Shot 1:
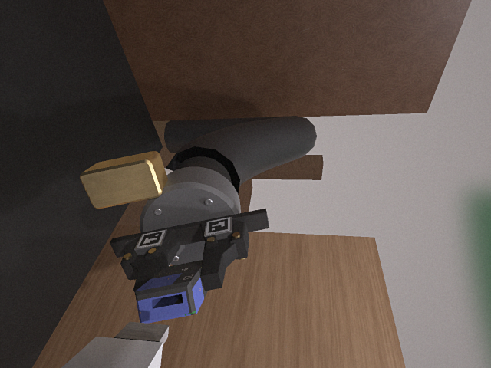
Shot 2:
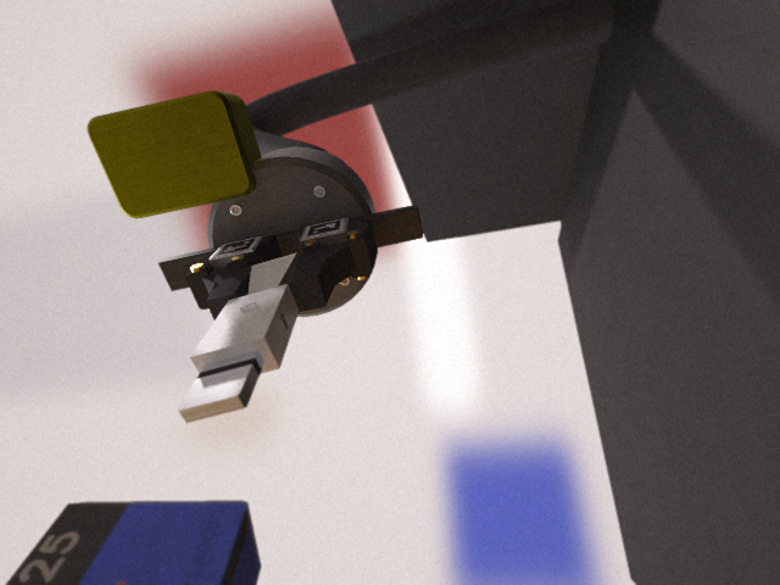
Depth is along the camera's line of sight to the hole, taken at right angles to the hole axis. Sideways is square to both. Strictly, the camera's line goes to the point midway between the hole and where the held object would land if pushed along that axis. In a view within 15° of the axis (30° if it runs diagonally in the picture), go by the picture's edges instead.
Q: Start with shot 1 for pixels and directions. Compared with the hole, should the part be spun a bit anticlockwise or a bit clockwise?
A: anticlockwise
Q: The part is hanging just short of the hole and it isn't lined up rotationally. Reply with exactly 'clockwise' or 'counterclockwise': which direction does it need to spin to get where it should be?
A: counterclockwise
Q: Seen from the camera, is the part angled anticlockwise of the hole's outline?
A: No
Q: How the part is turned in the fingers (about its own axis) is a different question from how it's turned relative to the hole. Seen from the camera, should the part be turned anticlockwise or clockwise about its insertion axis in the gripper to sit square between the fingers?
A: Anticlockwise
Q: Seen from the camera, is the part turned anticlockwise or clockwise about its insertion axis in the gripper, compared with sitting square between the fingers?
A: Clockwise
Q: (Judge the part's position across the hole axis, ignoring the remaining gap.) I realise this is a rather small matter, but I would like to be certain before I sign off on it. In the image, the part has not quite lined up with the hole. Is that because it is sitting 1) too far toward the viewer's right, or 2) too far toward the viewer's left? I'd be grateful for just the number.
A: 1
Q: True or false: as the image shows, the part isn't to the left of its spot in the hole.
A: True
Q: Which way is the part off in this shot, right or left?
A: It's off to the right.
